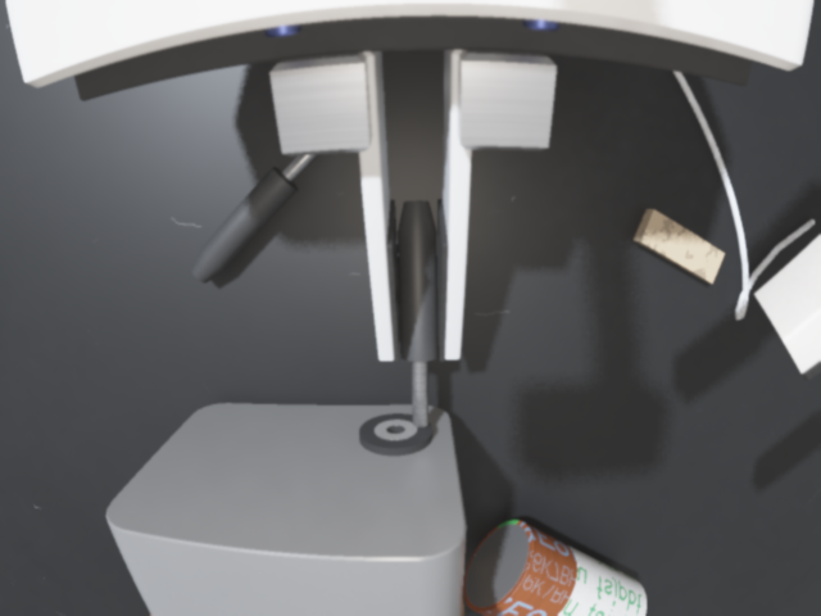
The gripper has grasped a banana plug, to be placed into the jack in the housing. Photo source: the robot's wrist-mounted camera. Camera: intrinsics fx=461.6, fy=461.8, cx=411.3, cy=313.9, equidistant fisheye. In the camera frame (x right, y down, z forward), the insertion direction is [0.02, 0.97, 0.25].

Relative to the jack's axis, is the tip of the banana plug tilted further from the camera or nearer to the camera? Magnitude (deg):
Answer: 5 degrees nearer

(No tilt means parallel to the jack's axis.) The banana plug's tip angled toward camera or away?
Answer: toward

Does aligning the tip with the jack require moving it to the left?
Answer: Yes

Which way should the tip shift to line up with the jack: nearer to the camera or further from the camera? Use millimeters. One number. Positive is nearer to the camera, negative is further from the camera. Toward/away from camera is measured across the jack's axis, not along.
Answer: 1.0

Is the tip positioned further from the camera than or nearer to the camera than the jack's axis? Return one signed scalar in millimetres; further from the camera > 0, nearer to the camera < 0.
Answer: 1.0

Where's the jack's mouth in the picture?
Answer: (395, 429)

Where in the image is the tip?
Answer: (420, 426)

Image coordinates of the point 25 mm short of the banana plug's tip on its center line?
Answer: (419, 328)

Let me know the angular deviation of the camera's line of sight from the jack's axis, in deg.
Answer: 62

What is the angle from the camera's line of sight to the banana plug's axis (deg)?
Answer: 67

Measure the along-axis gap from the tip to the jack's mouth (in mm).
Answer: 0.3

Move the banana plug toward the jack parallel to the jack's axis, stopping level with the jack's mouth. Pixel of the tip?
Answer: (420, 427)
